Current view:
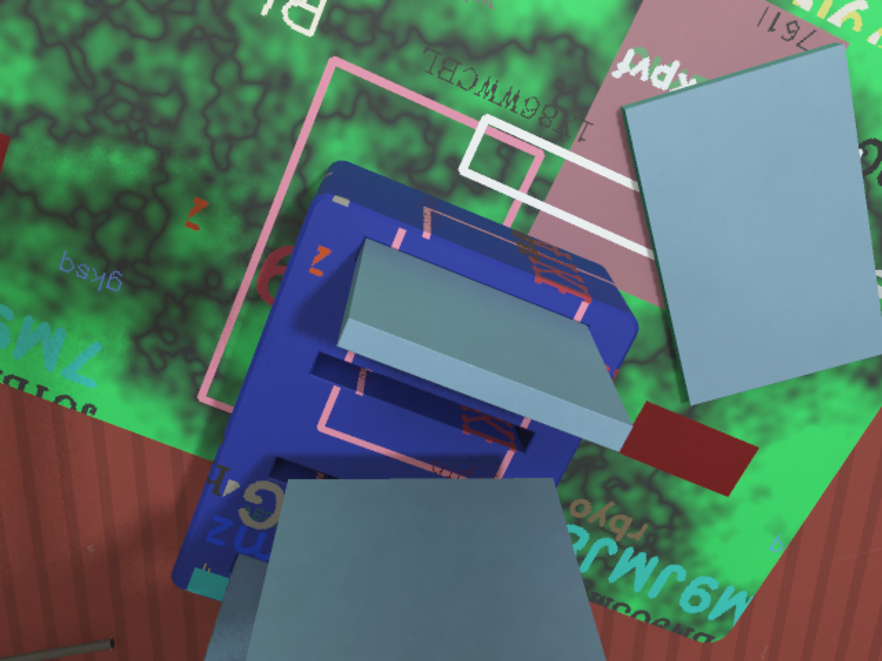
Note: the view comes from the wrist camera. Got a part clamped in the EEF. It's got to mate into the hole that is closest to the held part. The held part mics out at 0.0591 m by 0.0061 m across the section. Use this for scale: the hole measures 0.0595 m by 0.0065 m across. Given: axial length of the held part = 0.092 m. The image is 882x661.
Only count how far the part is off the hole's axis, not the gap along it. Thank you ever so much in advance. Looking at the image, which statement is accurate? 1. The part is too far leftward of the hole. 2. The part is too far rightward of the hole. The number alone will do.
1
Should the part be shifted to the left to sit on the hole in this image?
No
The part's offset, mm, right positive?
-0.6 mm
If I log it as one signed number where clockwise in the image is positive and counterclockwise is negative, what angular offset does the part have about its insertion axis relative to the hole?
-22°
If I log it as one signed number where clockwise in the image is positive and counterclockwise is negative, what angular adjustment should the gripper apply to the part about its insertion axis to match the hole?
22°
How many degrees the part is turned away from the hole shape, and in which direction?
22° counterclockwise
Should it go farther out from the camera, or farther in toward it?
Farther in toward the camera, 5.3 mm.
